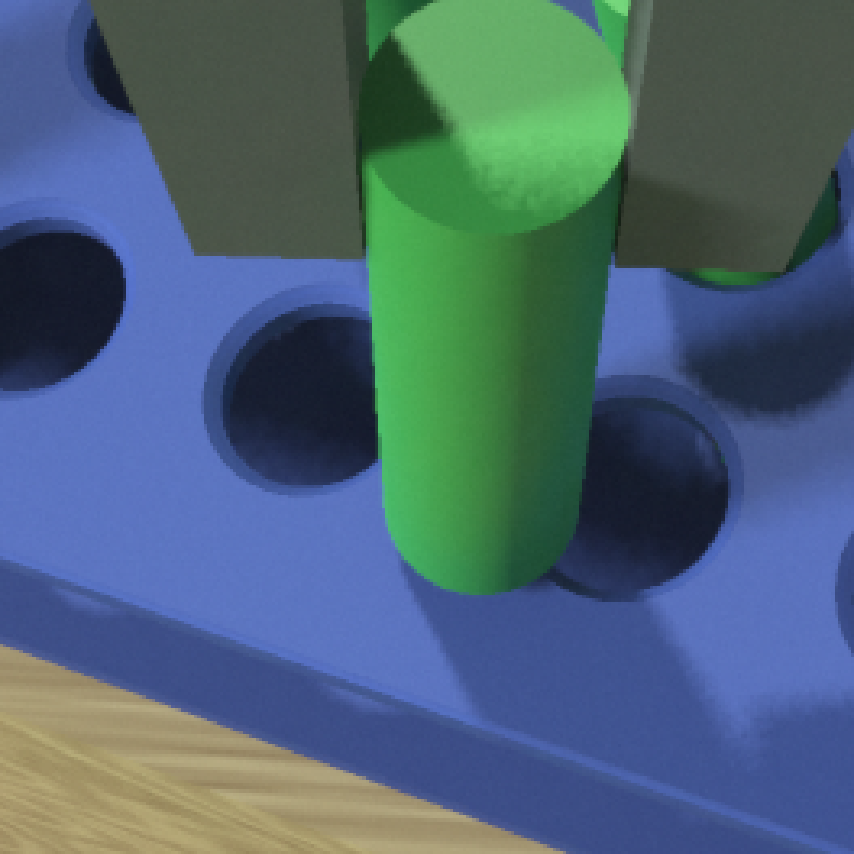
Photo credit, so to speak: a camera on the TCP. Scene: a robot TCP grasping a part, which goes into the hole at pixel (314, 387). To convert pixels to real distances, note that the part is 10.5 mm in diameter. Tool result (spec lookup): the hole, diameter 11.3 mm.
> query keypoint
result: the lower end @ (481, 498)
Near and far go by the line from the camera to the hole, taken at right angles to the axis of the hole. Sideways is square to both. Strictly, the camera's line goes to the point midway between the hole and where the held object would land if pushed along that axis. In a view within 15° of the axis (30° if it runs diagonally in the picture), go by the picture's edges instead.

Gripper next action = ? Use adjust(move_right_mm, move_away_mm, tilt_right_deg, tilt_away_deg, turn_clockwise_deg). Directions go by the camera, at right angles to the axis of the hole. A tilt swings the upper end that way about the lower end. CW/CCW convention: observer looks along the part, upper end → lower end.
adjust(-5.2, 12.0, -8, 8, 0)
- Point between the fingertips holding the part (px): (491, 202)
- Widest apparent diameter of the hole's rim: 202 px
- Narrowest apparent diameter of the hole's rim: 176 px
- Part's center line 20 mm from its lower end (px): (486, 364)
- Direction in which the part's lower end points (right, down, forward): [-0.03, 0.49, 0.87]
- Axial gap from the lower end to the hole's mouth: 2.3 mm
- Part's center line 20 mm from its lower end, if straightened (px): (405, 341)
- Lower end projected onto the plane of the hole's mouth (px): (489, 514)
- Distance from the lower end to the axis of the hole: 13.1 mm
